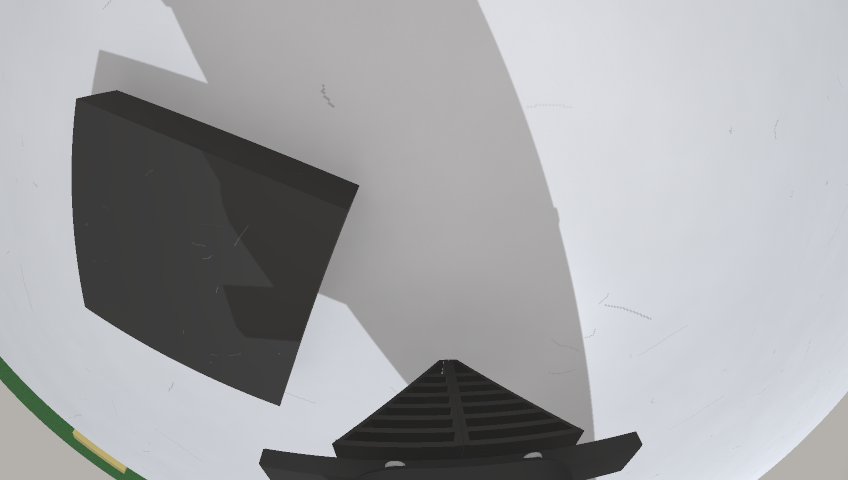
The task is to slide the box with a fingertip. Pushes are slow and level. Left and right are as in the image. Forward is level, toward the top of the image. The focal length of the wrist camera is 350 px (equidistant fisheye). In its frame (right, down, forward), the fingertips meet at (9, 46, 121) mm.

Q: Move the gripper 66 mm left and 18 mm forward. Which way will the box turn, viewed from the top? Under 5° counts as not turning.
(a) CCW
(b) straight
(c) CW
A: c

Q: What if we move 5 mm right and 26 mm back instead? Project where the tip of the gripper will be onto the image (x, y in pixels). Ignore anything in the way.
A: (456, 406)

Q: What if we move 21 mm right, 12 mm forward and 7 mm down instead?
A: (504, 326)
